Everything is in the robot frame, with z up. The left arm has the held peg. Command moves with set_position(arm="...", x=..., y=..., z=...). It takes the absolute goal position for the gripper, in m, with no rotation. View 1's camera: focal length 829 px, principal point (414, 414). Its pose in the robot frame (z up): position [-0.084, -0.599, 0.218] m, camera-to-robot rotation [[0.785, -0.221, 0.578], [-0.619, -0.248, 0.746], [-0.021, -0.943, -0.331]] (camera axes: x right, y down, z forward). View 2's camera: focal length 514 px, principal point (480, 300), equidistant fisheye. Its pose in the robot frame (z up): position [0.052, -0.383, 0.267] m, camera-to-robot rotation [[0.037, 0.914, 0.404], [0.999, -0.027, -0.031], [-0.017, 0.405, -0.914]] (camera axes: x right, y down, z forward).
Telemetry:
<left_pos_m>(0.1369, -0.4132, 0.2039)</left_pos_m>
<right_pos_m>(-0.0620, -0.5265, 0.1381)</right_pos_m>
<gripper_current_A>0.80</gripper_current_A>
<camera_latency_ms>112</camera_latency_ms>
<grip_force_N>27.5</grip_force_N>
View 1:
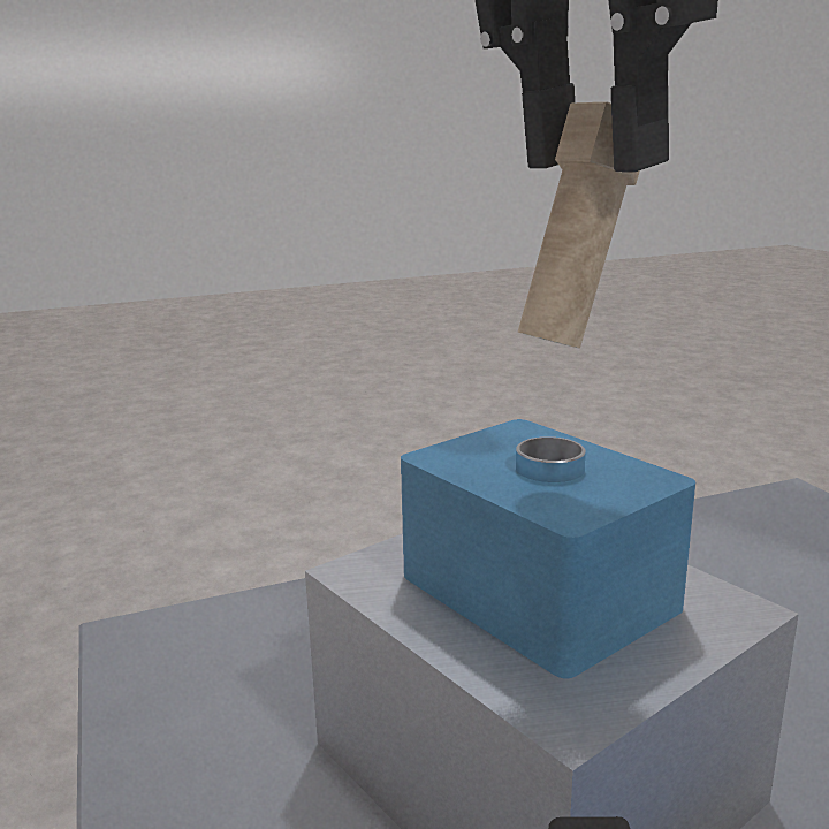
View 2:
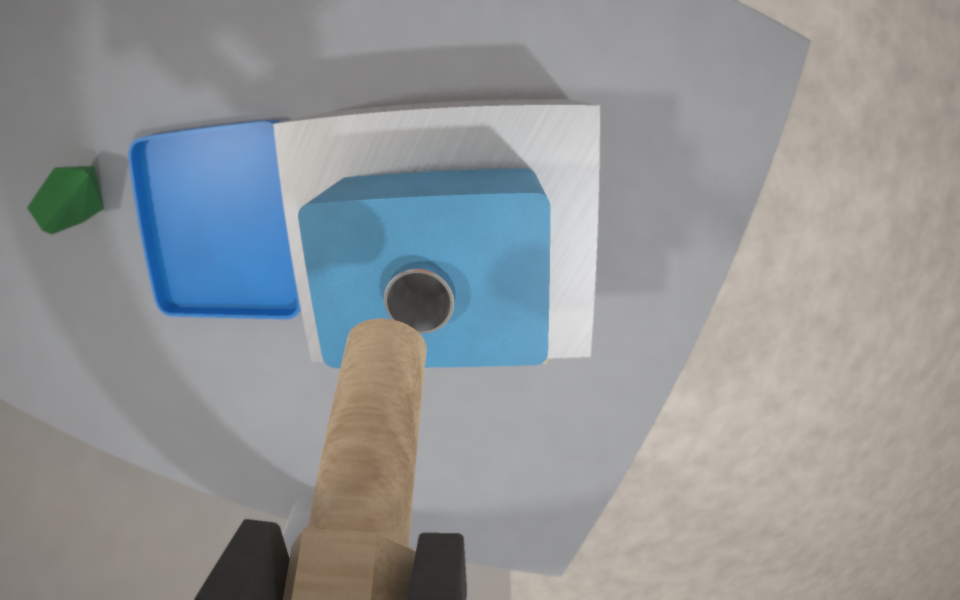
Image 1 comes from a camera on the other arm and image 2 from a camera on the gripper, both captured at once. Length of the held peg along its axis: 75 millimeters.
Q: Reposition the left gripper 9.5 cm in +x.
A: set_position(arm="left", x=0.2319, y=-0.4132, z=0.2039)

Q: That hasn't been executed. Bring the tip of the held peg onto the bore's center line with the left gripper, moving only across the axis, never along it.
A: set_position(arm="left", x=0.1429, y=-0.4103, z=0.2039)
